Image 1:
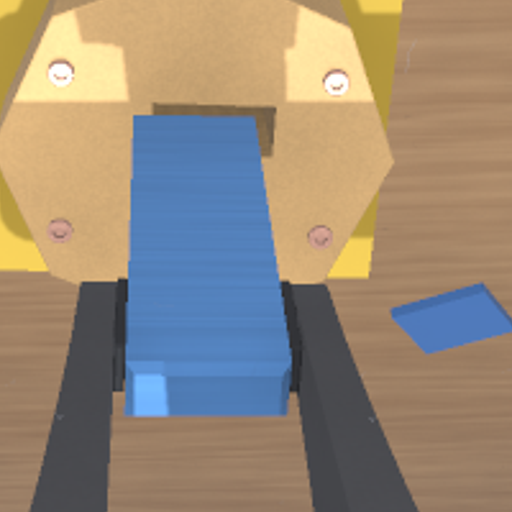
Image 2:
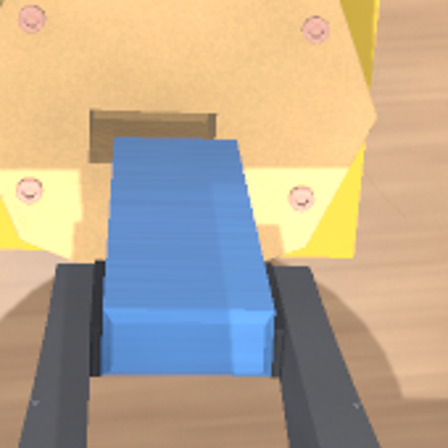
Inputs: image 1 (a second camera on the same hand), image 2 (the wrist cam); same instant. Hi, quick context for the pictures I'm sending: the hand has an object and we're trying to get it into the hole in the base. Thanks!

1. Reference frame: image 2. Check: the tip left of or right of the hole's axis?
right
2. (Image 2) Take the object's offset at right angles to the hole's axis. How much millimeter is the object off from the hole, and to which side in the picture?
4 mm to the right
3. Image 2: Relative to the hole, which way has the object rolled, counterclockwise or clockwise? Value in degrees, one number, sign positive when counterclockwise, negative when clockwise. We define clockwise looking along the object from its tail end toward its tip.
0.7
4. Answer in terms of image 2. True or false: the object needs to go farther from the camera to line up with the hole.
False
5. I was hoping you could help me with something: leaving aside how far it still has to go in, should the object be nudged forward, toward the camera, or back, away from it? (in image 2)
forward
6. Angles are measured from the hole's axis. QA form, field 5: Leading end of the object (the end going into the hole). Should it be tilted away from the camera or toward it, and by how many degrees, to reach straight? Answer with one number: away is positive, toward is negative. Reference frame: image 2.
-3.4°
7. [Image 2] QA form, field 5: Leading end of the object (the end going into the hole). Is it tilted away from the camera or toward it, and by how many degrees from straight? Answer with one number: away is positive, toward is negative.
3.4°
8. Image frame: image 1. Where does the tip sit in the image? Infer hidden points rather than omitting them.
(192, 134)
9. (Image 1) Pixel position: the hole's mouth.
(213, 130)
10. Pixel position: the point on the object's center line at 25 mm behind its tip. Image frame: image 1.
(197, 214)
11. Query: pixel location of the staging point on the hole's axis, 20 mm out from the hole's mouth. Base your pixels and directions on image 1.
(218, 184)
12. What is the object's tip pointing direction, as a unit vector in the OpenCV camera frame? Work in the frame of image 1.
[-0.06, -0.45, 0.89]
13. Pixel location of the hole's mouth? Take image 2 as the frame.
(152, 138)
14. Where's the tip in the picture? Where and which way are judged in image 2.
(174, 160)
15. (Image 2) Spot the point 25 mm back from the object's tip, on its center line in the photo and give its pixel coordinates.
(178, 216)
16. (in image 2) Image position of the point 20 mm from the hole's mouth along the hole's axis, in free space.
(153, 186)
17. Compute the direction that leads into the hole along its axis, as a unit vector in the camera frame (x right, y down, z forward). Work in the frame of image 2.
[-0.05, -0.31, 0.95]
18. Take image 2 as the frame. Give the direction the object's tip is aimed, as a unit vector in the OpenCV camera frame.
[-0.05, -0.26, 0.97]
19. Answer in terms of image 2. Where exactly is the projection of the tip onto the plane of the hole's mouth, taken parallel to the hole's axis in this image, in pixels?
(173, 148)
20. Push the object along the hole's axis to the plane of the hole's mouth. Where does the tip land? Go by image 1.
(192, 121)
